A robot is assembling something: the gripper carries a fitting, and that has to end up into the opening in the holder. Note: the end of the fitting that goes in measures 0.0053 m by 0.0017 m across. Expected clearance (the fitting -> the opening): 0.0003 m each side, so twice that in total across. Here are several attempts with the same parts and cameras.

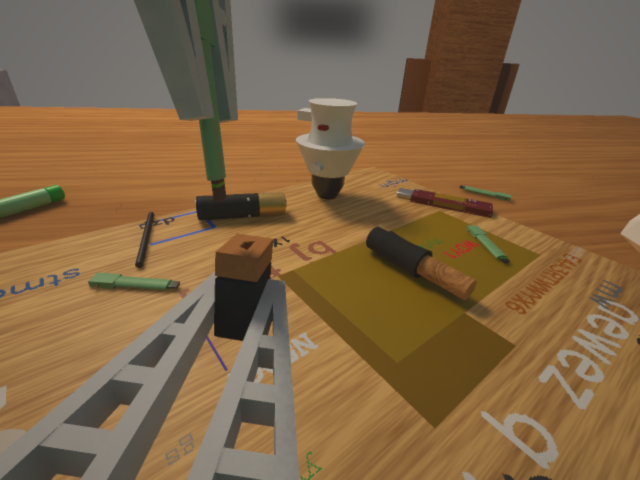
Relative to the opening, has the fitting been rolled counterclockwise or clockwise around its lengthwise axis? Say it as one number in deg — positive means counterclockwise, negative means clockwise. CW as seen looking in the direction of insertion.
3
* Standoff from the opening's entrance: 11.1 mm

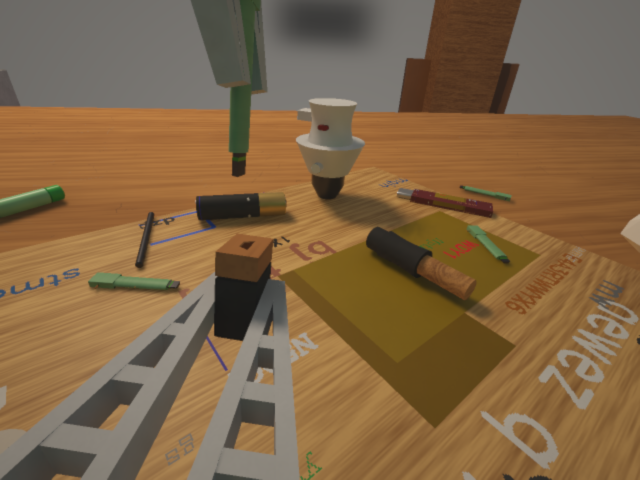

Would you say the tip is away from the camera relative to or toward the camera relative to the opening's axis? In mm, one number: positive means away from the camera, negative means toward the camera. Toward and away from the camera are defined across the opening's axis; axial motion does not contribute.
-4.0

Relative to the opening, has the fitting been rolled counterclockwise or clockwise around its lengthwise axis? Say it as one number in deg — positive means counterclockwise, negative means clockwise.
0
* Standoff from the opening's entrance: 18.0 mm

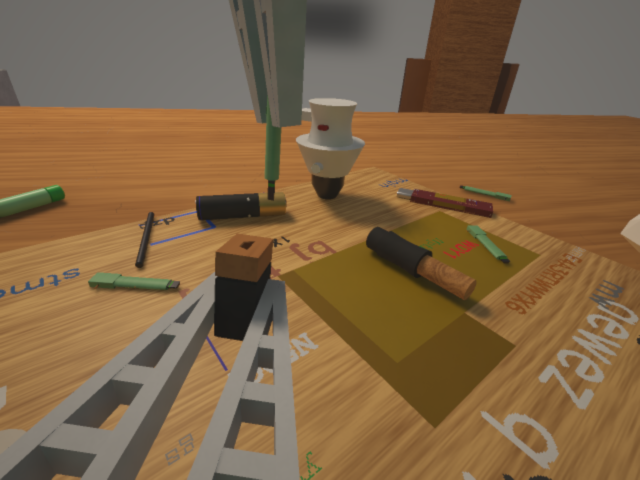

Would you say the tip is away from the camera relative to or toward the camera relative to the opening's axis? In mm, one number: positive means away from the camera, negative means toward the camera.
2.5

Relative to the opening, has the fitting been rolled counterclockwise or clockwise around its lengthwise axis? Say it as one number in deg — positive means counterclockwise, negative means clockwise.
12
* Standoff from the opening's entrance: 11.9 mm

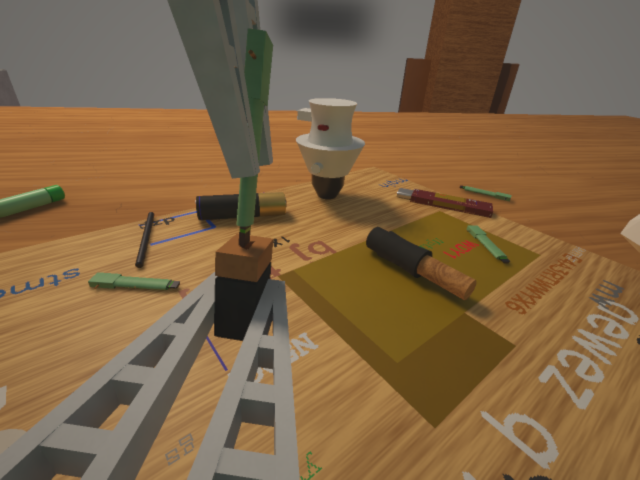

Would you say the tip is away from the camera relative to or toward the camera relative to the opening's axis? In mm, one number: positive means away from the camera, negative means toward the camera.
-2.4

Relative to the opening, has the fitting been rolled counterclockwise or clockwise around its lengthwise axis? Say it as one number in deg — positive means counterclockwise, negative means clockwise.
3
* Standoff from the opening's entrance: 1.0 mm

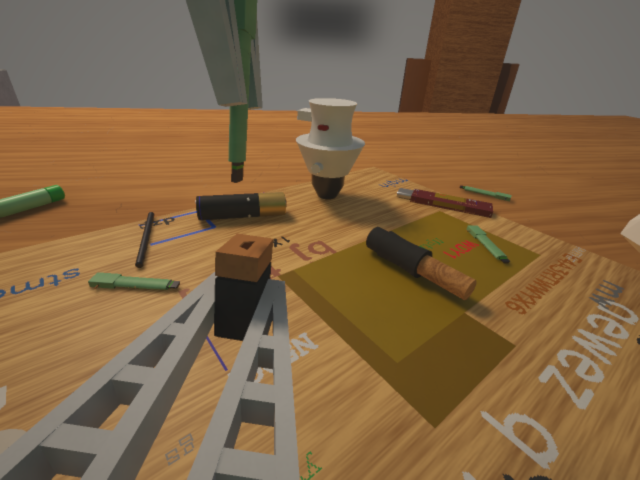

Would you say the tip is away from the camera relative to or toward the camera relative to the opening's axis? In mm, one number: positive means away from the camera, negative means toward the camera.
6.2

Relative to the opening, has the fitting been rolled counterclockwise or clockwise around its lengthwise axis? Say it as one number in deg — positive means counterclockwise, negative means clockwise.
0
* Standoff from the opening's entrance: 14.8 mm

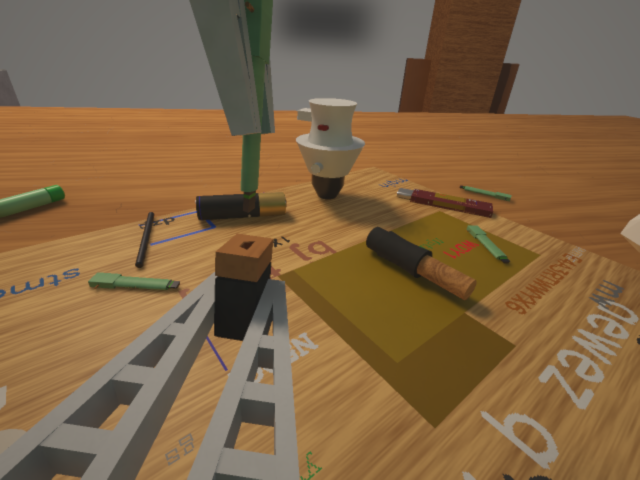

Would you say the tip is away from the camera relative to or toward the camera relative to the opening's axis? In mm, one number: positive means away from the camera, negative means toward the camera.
0.0

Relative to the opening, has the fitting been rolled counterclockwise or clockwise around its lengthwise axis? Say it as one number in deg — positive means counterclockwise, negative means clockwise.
0
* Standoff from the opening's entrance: 9.1 mm

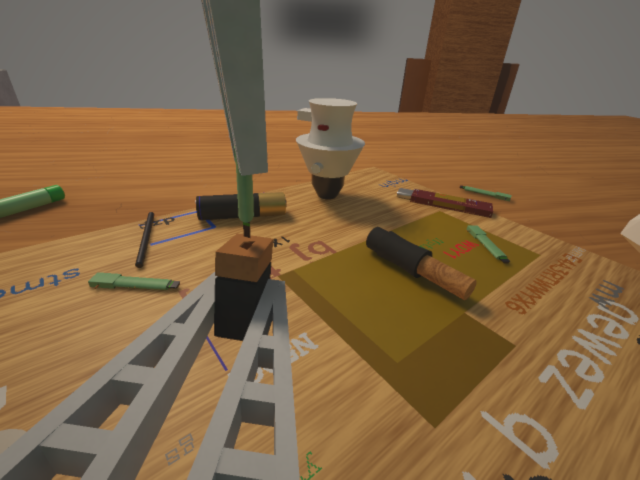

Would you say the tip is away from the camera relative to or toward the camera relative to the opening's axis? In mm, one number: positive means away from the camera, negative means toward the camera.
-0.3

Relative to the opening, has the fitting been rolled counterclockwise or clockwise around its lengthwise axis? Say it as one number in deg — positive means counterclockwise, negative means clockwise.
18
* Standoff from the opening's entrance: 3.1 mm
